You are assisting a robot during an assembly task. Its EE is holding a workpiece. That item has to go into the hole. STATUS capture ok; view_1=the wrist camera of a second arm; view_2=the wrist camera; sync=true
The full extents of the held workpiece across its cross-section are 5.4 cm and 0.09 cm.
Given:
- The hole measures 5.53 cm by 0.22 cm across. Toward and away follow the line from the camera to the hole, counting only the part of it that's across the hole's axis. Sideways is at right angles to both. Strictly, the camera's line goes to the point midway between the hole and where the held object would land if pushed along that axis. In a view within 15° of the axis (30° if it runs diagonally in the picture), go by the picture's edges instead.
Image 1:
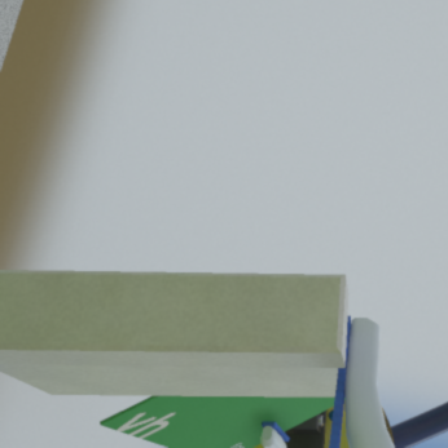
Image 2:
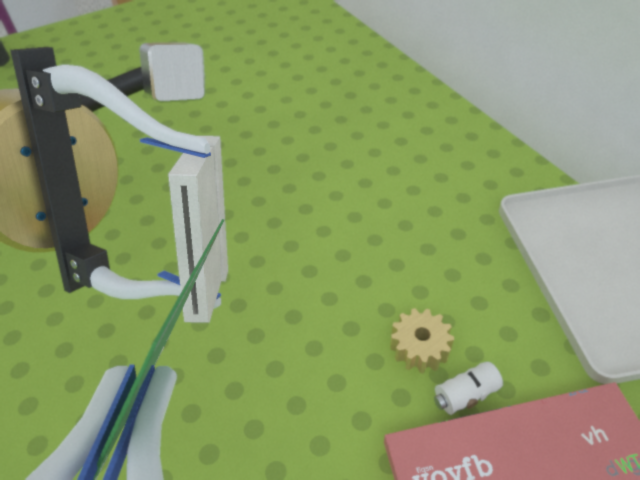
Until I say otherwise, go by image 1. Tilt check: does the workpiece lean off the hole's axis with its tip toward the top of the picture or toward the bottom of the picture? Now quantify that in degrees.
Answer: up, 1°
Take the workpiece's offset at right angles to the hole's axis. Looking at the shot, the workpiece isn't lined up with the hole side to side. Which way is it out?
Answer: Left
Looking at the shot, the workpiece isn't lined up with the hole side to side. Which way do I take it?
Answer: Right
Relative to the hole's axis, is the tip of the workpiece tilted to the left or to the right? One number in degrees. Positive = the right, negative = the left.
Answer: -7
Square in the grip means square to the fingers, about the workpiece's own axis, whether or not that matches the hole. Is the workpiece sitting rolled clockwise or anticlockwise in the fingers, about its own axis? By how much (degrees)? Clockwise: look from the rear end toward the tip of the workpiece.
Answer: clockwise, 26°
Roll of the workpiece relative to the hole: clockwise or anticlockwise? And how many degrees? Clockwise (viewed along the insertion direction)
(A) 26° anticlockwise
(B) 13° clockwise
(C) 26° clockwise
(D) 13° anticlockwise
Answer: C
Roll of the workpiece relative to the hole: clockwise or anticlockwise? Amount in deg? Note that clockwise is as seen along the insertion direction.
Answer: clockwise, 26°
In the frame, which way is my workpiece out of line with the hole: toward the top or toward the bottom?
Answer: top
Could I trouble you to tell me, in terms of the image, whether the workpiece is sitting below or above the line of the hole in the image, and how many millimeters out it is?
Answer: Above, 3.8 mm
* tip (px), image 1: (206, 370)
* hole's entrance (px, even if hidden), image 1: (204, 372)
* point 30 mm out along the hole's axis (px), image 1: (230, 397)
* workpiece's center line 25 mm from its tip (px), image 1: (238, 391)
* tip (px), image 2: (193, 283)
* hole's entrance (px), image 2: (190, 253)
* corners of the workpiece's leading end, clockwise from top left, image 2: (220, 221), (223, 223), (167, 340), (165, 339)
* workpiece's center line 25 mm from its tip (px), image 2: (176, 314)
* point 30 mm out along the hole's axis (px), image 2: (172, 295)
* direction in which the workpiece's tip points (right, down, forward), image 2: [-0.02, -0.34, 0.94]
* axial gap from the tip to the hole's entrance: 16.1 mm
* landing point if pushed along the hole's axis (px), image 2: (200, 262)
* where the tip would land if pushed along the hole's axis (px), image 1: (190, 354)
